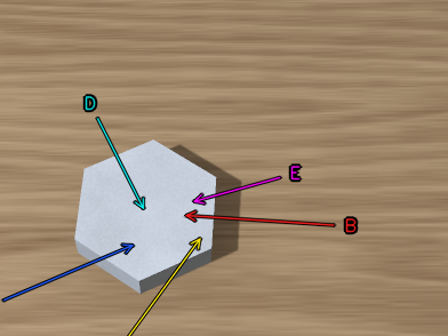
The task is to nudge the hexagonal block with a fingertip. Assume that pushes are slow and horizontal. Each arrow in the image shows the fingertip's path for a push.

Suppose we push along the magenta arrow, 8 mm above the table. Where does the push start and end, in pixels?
From (280, 177) to (194, 201)

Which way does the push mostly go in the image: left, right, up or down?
left

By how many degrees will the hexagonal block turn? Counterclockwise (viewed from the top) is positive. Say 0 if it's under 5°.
0
